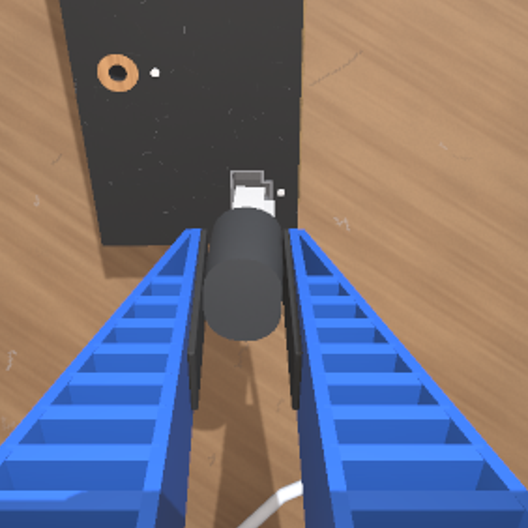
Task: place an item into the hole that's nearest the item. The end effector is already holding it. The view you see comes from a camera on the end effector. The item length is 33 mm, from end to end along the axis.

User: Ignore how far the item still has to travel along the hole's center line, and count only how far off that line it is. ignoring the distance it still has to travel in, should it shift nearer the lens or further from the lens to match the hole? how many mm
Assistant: further from the lens, 4.2 mm

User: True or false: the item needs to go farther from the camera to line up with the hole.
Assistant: True

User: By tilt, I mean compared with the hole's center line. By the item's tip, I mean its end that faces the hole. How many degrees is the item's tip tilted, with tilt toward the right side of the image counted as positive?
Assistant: 3°

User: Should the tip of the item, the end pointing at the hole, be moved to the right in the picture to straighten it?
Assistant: No

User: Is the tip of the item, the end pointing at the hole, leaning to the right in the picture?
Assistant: Yes

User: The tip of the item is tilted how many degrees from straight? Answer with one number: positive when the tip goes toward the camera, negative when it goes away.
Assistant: -9°

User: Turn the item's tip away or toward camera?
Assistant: toward
